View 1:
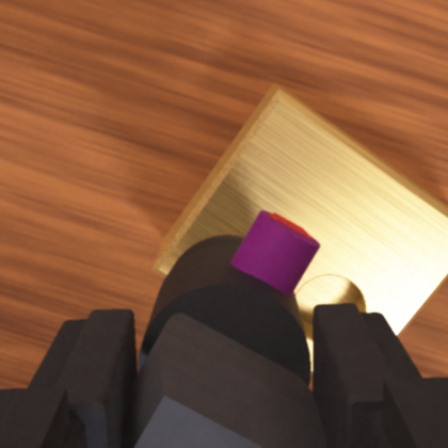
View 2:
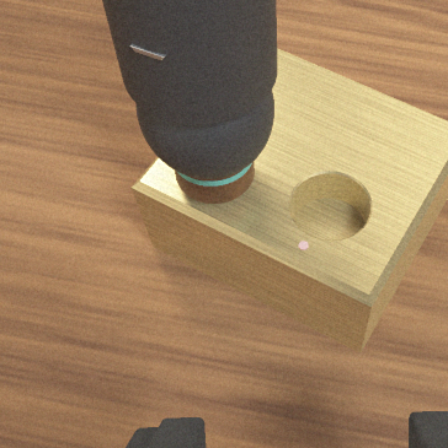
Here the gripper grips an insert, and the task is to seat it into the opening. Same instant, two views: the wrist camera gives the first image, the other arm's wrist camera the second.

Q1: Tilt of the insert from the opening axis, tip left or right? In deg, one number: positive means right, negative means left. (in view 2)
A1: -1
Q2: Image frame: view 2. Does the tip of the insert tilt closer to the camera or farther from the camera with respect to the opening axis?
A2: closer
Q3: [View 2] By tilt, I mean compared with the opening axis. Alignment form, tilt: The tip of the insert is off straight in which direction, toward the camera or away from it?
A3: The tip is off straight by 4° toward the camera.
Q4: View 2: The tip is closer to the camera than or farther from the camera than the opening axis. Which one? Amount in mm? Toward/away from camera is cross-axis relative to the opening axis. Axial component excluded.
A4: farther, 8.4 mm
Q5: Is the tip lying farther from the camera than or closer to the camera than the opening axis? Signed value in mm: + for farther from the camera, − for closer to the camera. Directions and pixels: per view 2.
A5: 8.4
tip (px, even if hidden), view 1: (228, 272)
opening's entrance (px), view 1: (329, 310)
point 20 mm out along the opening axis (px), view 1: (340, 347)
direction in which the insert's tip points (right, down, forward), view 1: [0.01, -0.16, 0.99]
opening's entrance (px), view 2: (330, 204)
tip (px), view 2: (215, 174)
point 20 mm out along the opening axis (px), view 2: (336, 142)
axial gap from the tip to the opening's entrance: 0.8 mm
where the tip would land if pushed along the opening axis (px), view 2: (216, 176)
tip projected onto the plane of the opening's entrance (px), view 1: (228, 271)
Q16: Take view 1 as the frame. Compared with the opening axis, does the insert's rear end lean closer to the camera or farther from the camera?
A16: closer
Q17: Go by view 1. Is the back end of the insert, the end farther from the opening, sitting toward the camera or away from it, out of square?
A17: Toward the camera
